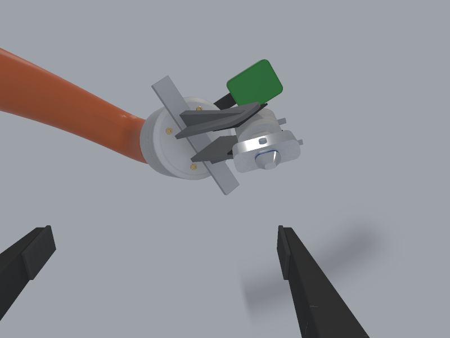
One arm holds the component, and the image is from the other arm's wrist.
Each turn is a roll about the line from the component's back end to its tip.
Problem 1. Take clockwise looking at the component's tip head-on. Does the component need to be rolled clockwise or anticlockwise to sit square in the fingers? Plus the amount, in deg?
anticlockwise, 16°
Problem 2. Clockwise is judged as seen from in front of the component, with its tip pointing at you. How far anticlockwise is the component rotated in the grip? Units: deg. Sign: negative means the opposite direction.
-16
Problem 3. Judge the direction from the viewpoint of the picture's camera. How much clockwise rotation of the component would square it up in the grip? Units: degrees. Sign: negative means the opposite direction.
-16
